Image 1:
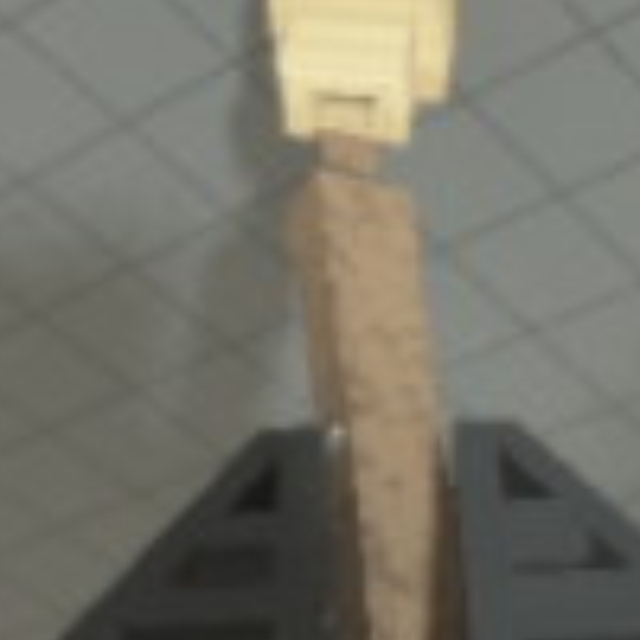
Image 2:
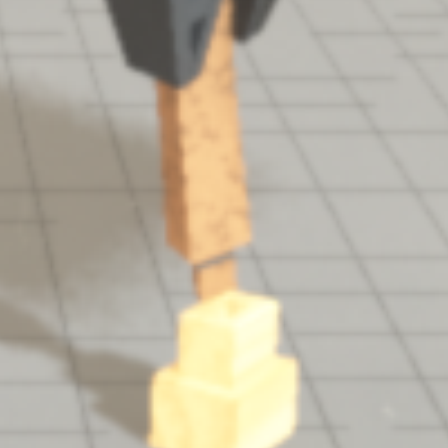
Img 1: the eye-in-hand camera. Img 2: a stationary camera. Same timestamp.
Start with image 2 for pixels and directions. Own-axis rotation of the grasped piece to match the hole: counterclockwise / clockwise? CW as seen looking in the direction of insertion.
counterclockwise
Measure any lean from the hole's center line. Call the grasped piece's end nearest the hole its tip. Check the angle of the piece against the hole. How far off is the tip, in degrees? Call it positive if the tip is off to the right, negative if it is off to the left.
+7°
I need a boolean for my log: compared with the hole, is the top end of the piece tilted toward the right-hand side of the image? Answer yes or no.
no
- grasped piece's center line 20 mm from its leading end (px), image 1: (365,336)
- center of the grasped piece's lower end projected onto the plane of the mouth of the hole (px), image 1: (342,131)
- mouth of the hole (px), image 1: (342,110)
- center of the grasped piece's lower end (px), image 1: (339,142)
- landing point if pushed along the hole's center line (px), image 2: (212,302)
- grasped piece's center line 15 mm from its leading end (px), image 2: (203,179)
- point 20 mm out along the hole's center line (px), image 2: (238,139)
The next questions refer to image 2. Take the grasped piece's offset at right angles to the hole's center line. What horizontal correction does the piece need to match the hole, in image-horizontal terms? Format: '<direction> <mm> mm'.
right 1.9 mm
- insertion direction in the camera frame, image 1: [0.10, -0.78, 0.61]
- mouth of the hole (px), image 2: (229,306)
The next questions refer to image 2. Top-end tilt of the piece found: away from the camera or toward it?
The top end is tilted 13° toward the camera.
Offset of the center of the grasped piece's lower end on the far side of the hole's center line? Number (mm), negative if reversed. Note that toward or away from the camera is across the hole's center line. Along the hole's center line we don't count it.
+1.2
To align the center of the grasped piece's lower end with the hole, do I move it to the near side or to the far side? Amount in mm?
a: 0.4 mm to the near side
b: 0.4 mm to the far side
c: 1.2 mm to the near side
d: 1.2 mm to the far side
c
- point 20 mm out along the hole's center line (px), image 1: (299,304)
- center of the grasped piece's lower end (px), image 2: (213,291)
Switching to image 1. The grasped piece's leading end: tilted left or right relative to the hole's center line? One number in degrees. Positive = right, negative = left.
-14
